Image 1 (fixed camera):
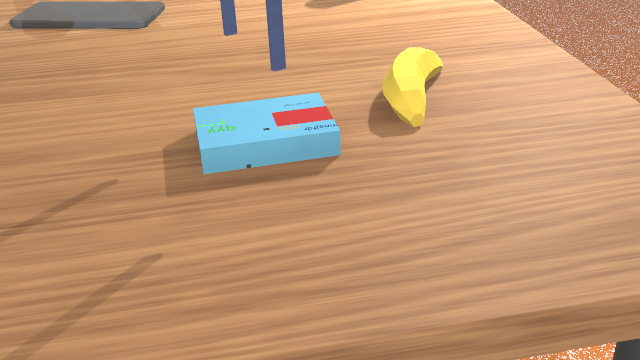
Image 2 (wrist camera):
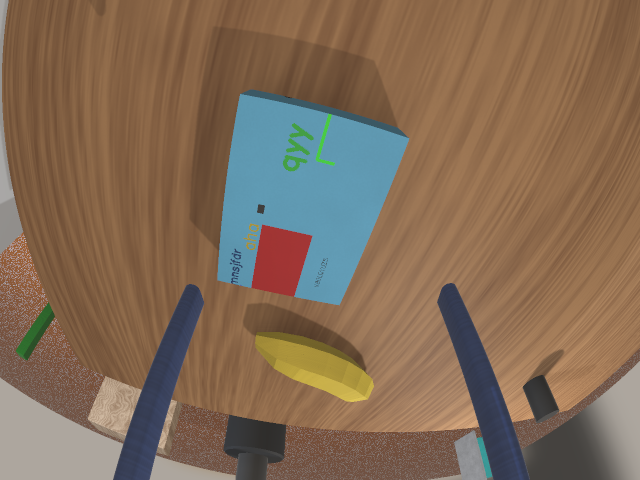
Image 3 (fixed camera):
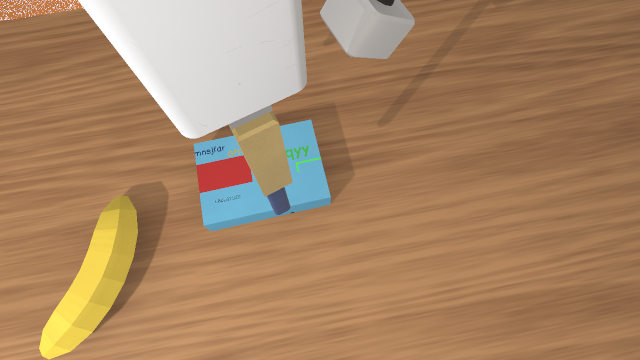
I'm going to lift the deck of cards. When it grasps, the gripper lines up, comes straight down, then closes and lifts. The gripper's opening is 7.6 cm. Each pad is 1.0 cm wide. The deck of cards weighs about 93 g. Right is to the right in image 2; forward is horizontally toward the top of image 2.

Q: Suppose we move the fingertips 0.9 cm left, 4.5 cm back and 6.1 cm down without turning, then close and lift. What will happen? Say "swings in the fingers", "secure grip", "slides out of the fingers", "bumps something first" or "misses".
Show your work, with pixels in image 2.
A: Open fingertips: (237, 276) and (371, 276)
Their height above the table: 0.5 cm
Way in: clear.
The fingers overlap it by 1.4 cm from their tips.
They meet a corner or a slope.
That's too steep for friction to hold.
Answer: slides out of the fingers
